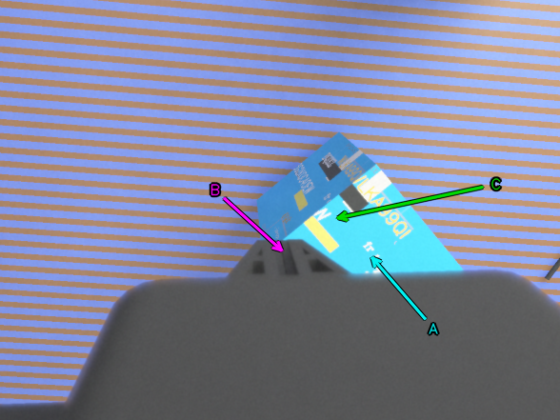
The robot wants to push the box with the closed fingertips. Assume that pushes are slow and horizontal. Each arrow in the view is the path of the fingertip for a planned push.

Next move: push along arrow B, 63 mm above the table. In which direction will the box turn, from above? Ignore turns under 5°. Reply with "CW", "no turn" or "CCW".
CCW
